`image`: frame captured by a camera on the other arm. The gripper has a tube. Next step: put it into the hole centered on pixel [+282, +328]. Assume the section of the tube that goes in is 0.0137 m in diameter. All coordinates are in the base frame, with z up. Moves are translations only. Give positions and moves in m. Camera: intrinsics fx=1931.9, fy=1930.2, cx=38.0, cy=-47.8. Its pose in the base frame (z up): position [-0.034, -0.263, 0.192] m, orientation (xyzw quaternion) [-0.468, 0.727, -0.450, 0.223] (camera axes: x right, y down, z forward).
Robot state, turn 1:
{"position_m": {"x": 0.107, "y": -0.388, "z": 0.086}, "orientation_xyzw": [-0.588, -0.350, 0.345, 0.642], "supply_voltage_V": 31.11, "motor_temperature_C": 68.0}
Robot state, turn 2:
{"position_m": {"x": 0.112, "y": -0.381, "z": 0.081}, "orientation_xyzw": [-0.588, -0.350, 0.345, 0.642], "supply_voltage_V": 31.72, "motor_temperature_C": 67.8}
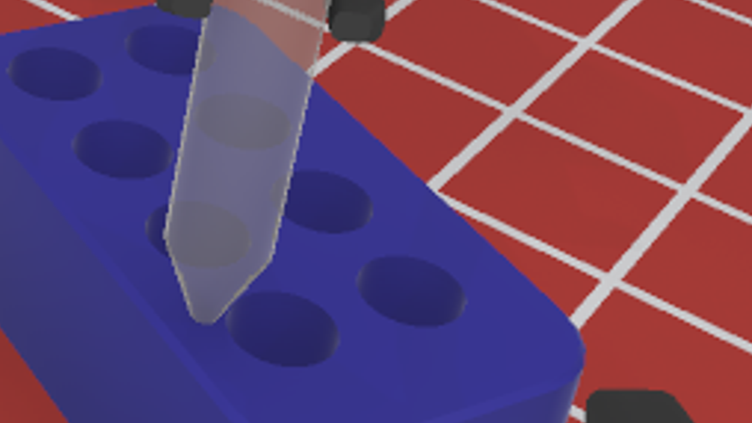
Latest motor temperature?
67.8 C
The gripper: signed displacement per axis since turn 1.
{"x": 0.005, "y": 0.007, "z": -0.005}
